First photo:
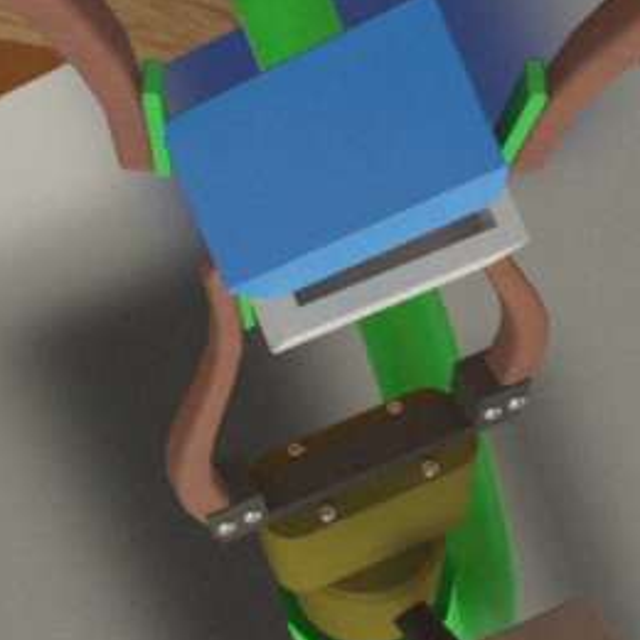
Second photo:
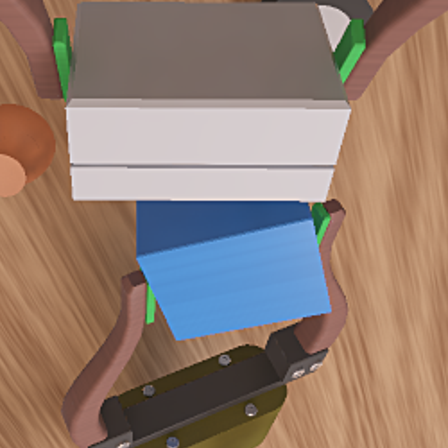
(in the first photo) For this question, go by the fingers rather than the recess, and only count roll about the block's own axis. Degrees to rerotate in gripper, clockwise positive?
+23°

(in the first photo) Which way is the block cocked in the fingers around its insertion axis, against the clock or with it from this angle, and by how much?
Against the clock, 23°

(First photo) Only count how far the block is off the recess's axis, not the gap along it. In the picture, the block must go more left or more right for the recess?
More right

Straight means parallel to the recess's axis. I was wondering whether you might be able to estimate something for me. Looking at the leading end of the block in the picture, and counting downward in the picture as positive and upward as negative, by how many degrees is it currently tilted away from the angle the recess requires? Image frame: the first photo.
-8°

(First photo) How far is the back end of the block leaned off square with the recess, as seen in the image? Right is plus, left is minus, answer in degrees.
-17°

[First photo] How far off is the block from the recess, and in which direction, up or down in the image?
1 mm down
